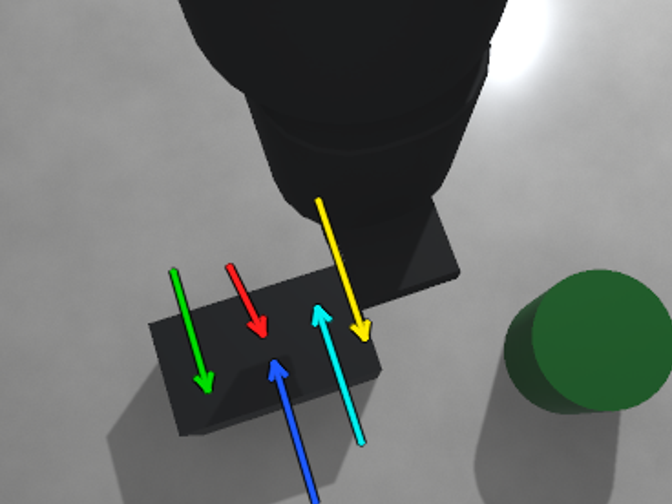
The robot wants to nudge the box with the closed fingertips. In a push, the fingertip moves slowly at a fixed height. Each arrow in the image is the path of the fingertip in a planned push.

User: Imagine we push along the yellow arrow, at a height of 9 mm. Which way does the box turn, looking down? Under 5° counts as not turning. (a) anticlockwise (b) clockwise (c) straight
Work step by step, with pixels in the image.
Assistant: The push goes from (318, 200) to (365, 338).
In the image, it goes mostly down.
The center of mass is at (270, 352).
The push's line passes right of the center of mass.
Pushing down, right of the center of mass, turns it clockwise.
Answer: b
